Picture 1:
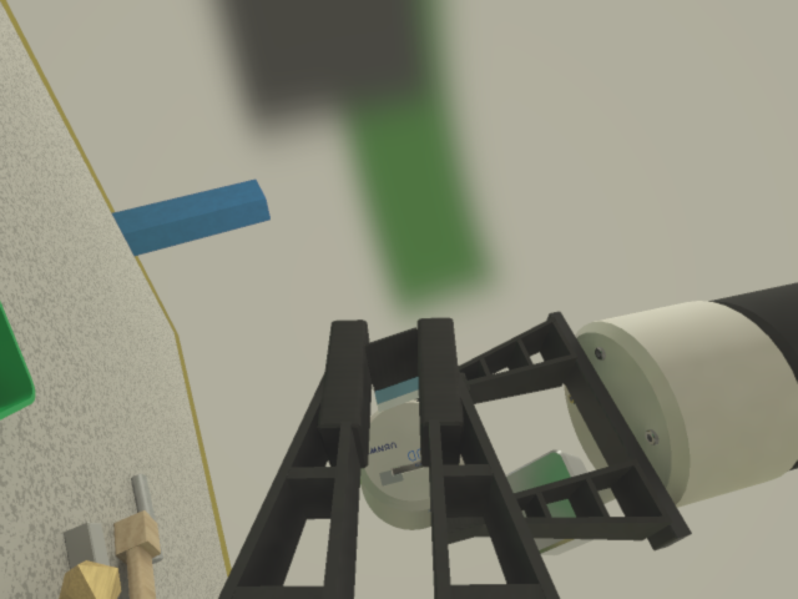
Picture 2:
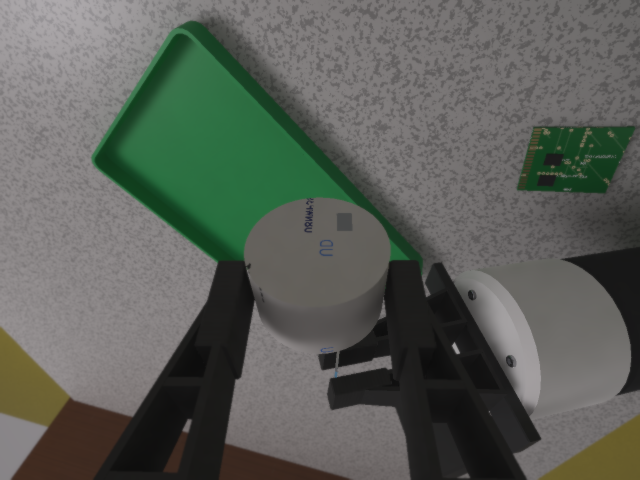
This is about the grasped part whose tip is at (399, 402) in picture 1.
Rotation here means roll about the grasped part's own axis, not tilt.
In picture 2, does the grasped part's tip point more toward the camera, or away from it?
toward
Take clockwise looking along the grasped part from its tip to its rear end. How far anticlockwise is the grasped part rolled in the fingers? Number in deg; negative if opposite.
-20
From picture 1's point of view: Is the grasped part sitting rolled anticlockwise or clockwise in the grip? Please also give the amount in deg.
20° anticlockwise
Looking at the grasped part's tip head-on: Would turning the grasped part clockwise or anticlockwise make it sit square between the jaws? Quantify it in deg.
20° anticlockwise
